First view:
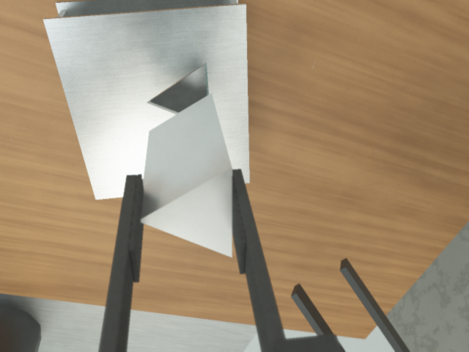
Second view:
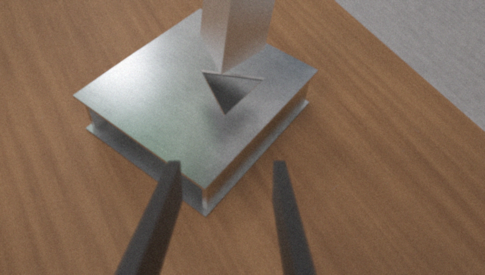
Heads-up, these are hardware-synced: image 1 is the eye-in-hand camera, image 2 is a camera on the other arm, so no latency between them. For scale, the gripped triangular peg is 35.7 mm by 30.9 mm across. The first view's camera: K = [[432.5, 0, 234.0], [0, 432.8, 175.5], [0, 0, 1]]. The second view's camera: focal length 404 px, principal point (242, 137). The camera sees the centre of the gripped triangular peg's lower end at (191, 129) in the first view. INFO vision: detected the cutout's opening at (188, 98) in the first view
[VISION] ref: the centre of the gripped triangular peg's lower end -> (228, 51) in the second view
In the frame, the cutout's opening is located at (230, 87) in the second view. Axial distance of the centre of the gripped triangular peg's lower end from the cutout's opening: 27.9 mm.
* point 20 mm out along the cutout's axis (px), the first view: (190, 116)
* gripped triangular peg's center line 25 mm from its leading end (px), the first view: (193, 150)
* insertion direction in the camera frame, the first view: [-0.13, -0.58, 0.80]
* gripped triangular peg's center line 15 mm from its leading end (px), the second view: (232, 26)
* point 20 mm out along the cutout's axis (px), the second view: (231, 60)
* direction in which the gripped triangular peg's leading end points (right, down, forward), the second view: [-0.15, 0.69, 0.71]
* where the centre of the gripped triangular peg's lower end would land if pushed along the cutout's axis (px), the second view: (227, 89)
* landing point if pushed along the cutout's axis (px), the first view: (188, 103)
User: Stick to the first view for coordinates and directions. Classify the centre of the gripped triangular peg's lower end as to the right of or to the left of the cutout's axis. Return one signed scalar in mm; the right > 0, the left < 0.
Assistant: 0.0
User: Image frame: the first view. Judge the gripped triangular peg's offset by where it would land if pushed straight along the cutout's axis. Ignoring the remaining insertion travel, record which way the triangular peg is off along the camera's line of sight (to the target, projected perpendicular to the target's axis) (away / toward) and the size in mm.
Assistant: Away, 2.8 mm
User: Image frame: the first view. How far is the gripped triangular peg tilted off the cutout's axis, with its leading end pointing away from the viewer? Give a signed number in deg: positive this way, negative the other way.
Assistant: 7.9
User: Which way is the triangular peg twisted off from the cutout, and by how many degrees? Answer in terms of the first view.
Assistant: Clockwise, 3.5°
